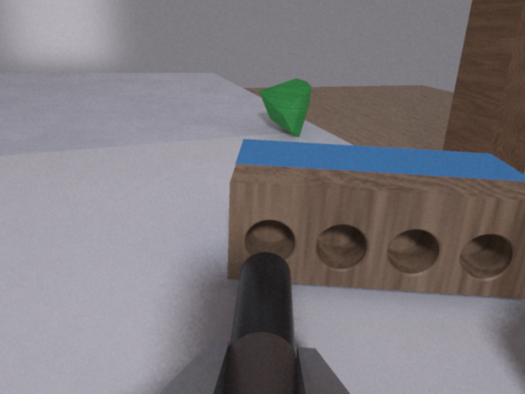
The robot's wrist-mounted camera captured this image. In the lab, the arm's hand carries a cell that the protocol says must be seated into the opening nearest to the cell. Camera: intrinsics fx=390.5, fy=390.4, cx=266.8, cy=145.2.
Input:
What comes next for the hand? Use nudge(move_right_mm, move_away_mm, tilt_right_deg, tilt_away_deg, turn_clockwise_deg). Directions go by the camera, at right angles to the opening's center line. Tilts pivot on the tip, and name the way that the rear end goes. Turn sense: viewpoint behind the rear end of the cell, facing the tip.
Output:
nudge(1.0, -7.6, -1, 1, 0)
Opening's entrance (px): (269, 243)
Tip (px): (265, 273)
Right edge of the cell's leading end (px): (290, 275)
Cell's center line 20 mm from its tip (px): (263, 312)
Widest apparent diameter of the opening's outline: 50 px
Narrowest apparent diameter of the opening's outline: 44 px
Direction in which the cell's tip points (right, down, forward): [0.02, -0.28, 0.96]

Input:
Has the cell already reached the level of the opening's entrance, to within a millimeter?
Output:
No
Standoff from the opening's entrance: 7.9 mm
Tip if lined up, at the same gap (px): (269, 255)
